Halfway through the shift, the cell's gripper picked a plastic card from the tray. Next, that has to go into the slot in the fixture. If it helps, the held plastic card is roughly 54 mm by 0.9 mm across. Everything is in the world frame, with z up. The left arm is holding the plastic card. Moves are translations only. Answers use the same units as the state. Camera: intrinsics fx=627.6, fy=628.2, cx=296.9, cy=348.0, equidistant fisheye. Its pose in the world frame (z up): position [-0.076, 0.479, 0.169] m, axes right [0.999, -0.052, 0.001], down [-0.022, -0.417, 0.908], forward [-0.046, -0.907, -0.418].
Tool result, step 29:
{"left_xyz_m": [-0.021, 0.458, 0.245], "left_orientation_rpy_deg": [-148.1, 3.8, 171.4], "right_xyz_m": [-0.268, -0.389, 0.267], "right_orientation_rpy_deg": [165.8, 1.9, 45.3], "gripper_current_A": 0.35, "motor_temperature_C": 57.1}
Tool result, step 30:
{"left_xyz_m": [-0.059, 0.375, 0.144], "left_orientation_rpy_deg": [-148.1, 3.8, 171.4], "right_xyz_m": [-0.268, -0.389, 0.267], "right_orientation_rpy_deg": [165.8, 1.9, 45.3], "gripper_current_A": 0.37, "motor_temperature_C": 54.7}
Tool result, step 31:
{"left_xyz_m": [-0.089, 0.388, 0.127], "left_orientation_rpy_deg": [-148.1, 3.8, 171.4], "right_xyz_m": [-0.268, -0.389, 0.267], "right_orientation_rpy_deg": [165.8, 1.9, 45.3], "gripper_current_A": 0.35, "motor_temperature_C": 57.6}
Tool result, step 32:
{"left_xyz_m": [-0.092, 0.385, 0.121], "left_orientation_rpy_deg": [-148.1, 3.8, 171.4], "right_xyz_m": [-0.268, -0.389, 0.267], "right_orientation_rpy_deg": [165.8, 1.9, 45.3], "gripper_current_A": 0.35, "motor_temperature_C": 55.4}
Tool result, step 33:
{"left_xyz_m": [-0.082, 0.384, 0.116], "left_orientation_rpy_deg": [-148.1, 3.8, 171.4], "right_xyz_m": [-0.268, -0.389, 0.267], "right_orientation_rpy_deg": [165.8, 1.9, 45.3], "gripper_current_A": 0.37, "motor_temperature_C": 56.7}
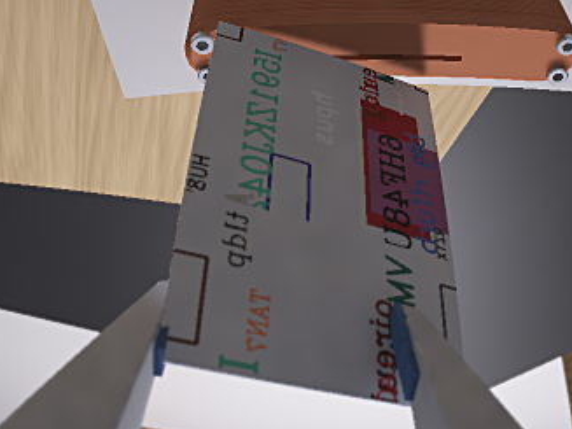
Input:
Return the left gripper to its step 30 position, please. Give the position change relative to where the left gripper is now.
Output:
[0.023, -0.009, 0.028]
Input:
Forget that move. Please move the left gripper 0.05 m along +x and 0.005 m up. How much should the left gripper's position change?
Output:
[0.050, 0.000, 0.005]
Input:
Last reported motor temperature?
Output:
56.7 C
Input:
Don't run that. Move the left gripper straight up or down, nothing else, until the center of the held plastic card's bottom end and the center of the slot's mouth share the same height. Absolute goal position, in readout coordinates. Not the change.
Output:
[-0.082, 0.384, 0.115]
